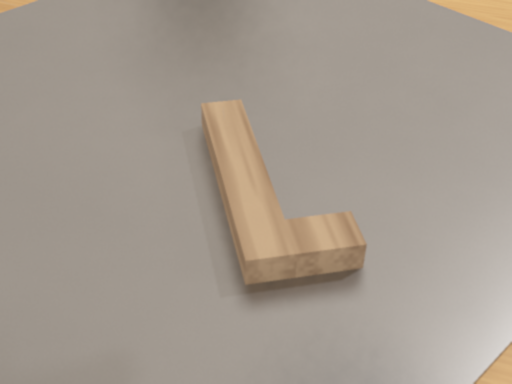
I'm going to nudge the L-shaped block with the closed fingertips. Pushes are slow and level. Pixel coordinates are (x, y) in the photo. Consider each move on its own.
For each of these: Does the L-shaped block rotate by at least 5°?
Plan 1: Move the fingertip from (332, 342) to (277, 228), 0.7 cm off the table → No.
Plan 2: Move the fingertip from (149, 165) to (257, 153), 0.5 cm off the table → Yes.
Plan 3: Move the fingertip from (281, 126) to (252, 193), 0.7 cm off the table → Yes.
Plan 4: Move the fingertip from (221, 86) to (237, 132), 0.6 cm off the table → No.
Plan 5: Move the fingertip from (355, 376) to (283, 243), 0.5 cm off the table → No.
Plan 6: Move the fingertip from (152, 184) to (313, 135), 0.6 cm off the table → Yes.
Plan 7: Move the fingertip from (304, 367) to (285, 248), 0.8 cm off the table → No.
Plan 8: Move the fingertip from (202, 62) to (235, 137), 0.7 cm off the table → No.
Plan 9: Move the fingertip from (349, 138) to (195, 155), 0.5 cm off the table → Yes.
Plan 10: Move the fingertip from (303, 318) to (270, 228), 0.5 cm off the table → No.
